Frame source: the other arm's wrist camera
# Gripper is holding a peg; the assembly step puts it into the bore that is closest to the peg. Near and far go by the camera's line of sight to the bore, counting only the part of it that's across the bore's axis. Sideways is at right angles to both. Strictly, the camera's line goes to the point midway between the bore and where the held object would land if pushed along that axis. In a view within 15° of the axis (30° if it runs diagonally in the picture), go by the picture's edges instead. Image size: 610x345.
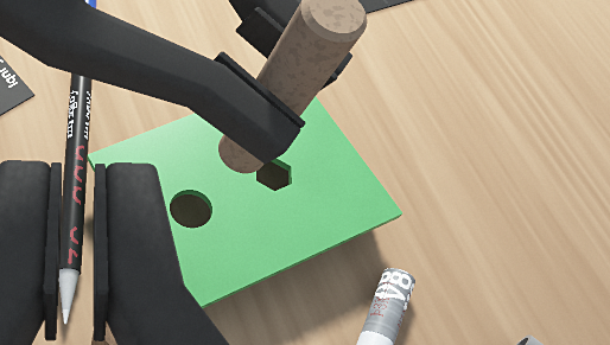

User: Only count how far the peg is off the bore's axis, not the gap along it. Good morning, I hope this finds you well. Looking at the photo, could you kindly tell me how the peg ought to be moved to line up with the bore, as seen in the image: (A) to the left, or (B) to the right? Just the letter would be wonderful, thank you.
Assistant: A

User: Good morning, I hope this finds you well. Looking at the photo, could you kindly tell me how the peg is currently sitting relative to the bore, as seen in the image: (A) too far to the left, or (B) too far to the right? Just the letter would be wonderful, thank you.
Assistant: B

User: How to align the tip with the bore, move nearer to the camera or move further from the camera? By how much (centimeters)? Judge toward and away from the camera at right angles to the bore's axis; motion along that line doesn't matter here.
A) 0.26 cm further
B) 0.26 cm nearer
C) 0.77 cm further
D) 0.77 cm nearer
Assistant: A

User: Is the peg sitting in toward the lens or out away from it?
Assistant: in

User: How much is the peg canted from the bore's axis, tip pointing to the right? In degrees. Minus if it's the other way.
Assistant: -6.8

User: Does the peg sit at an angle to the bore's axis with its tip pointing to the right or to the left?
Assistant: left

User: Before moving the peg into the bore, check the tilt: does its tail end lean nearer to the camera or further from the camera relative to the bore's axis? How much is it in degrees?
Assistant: 1.9° nearer

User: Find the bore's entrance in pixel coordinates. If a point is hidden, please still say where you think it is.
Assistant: (191, 208)

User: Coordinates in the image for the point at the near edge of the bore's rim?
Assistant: (184, 226)

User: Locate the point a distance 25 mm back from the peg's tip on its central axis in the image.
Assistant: (272, 105)

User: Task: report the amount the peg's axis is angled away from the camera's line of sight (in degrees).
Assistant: 33.0

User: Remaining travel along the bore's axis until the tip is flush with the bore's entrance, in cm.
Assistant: 4.41 cm

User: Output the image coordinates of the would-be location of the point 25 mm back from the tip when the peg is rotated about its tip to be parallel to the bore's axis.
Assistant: (261, 98)

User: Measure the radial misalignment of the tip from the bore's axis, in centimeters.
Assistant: 0.91
